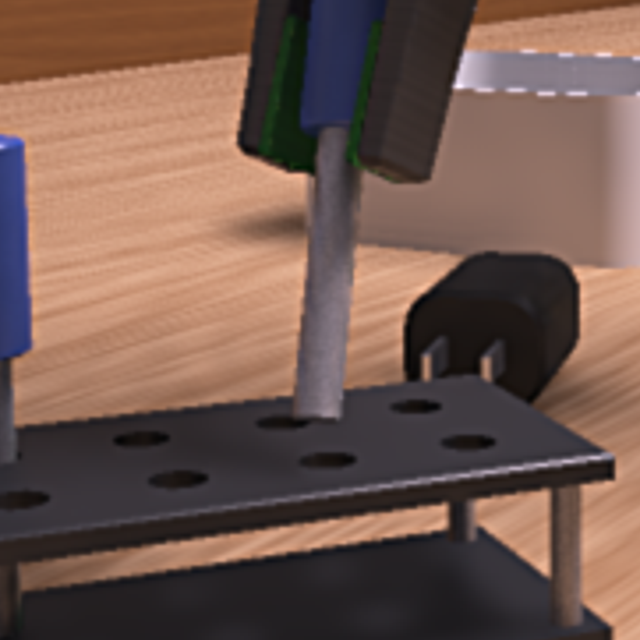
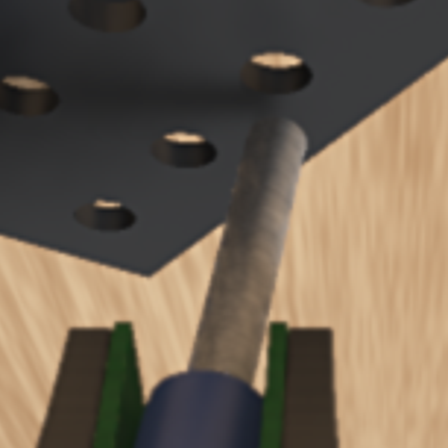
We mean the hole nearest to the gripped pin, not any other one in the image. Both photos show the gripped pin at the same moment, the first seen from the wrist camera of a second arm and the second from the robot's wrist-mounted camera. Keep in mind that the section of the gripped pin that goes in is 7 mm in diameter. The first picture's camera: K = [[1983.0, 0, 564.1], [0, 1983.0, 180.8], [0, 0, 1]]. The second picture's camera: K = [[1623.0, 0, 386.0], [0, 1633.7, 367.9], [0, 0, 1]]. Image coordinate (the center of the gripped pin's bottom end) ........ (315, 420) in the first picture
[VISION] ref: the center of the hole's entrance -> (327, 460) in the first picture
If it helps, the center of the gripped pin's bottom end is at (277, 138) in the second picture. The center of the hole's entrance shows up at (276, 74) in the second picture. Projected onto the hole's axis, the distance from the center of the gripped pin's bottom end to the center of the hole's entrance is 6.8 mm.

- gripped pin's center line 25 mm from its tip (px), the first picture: (332, 250)
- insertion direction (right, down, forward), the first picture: [0.00, 0.99, 0.15]
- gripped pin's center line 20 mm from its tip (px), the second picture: (249, 254)
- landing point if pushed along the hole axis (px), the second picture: (278, 88)
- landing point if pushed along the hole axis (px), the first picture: (316, 465)
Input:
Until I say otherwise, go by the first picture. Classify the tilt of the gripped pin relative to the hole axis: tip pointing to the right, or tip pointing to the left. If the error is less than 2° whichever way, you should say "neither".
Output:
left
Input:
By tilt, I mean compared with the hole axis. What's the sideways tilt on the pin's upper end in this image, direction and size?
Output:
Right, 6.5°
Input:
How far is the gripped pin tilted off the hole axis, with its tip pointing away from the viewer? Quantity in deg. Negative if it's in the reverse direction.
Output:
-20.0
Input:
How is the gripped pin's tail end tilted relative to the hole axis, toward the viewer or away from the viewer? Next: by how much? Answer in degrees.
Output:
20.0° away
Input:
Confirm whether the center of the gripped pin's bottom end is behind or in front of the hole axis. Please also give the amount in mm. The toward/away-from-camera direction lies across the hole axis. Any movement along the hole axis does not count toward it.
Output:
2.5 mm in front
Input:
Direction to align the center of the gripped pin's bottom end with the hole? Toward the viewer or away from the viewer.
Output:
away
